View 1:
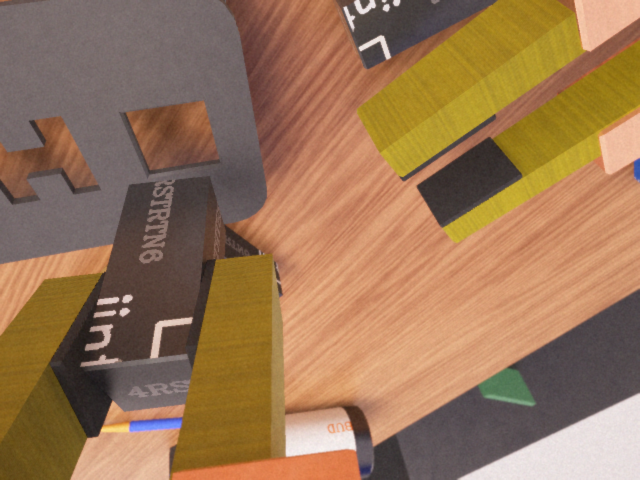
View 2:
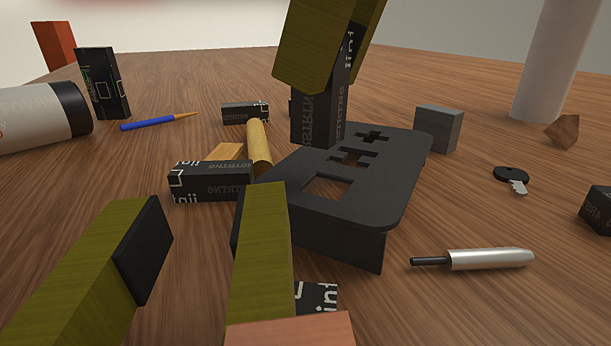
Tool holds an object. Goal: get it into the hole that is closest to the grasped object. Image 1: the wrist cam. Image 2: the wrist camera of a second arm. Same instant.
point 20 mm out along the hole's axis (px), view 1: [174, 182]
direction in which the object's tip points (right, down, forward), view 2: [-0.03, 0.92, 0.39]
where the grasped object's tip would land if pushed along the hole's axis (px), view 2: [317, 182]
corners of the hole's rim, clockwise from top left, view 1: [123, 114], [203, 102], [220, 164], [149, 176]
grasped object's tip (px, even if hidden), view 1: [180, 207]

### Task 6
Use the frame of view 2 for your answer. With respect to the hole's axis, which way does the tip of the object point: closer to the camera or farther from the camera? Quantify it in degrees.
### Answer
closer, 5°

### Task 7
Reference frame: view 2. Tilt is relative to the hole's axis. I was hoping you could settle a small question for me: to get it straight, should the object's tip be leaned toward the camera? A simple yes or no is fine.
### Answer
No
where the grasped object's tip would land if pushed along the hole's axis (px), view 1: [180, 155]
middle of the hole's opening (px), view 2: [326, 184]

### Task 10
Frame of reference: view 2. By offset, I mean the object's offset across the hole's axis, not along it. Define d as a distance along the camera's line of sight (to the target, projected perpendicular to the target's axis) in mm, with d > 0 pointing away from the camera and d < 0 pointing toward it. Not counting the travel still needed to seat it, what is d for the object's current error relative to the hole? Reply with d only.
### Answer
2.0

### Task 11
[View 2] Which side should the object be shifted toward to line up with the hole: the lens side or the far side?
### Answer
the lens side
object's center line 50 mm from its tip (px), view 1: [157, 372]
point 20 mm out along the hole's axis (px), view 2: [327, 151]

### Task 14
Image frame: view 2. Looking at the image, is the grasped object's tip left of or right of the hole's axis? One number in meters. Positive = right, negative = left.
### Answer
-0.0050
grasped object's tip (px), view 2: [317, 141]
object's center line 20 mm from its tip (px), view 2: [319, 103]

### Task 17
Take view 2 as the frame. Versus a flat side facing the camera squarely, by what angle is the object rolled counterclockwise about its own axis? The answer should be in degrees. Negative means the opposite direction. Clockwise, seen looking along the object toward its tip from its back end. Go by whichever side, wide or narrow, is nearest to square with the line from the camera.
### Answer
-25
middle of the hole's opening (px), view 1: [175, 141]
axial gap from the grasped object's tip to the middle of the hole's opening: 0.0247 m

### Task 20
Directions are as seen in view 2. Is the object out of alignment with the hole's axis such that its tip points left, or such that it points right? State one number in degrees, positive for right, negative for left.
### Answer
-2

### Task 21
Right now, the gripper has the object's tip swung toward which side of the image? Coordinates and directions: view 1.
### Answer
Right
